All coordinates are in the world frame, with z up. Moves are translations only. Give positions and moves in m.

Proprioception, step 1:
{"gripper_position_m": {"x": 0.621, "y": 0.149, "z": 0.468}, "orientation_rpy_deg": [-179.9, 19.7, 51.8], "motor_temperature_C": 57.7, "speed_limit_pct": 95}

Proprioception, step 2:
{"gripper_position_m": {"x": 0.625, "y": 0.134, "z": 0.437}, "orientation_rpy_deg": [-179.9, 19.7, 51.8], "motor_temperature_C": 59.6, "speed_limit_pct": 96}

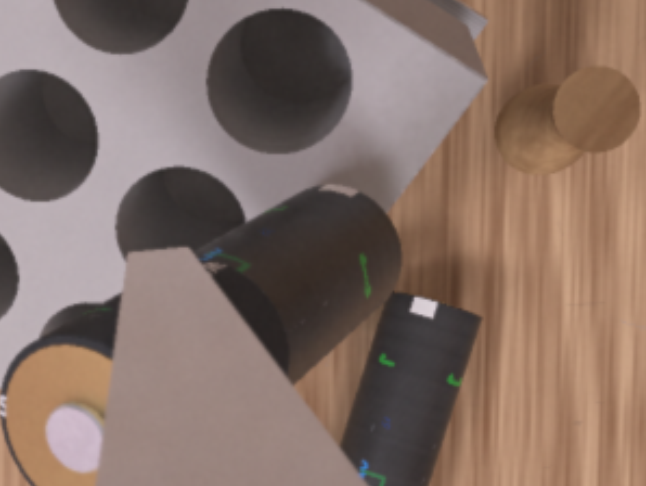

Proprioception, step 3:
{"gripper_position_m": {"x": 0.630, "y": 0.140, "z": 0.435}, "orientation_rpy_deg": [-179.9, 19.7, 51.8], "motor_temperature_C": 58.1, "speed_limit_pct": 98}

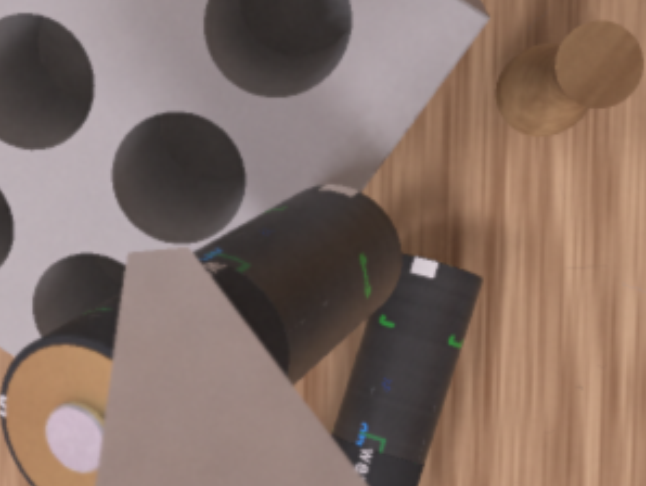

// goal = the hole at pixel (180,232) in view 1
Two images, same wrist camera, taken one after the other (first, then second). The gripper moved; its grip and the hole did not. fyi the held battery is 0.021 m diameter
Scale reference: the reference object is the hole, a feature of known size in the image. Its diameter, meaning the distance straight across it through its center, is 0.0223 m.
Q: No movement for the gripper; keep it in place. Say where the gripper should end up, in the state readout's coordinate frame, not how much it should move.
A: {"x": 0.630, "y": 0.140, "z": 0.435}
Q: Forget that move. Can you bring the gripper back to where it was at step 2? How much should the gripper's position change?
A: {"x": -0.005, "y": -0.006, "z": 0.002}
